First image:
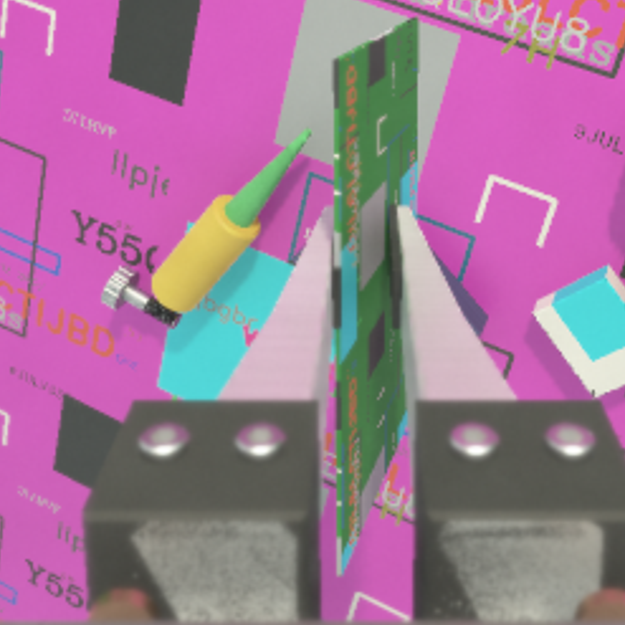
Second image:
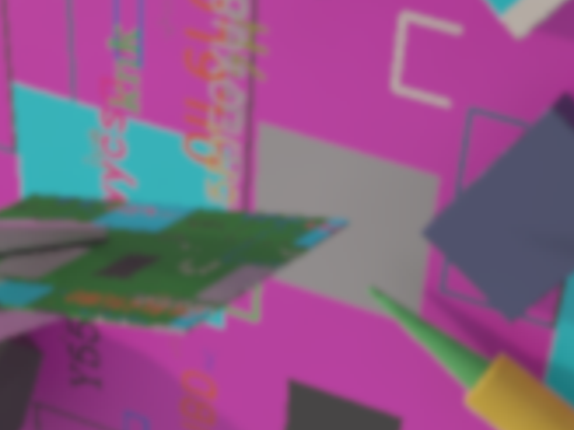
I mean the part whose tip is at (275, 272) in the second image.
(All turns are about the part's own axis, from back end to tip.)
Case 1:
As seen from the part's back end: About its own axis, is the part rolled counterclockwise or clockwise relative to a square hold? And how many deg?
clockwise, 16°
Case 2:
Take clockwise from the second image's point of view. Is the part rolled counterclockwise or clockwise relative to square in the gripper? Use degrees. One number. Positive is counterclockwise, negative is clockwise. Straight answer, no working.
16
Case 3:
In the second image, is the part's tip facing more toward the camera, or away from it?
toward
